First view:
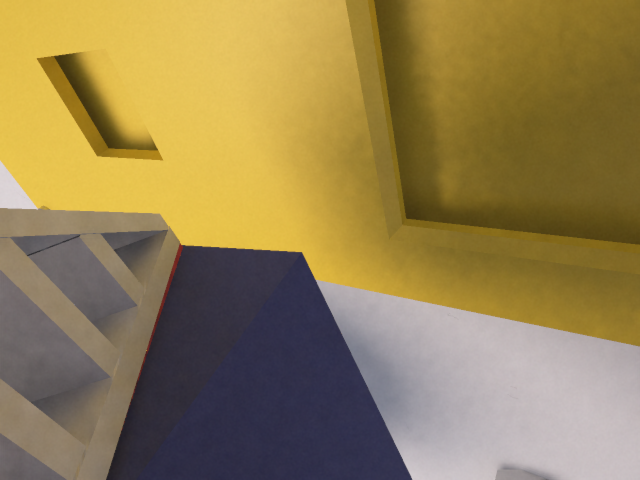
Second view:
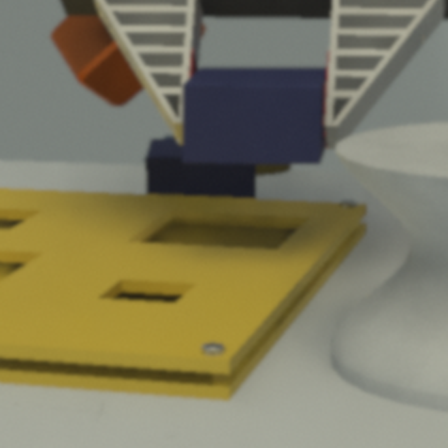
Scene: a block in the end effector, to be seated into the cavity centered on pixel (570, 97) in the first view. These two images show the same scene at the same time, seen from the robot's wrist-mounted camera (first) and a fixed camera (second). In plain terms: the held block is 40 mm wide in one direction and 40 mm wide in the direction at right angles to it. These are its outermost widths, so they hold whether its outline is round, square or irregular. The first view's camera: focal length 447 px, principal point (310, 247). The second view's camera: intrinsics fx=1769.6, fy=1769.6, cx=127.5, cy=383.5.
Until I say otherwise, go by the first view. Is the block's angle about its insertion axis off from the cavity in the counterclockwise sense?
Yes.

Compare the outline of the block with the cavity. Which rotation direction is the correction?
Clockwise

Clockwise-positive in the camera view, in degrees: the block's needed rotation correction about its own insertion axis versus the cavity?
8°

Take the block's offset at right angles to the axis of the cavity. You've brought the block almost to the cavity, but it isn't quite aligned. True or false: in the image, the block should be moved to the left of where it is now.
False

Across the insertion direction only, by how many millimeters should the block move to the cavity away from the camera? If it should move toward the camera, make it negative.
-33.6 mm
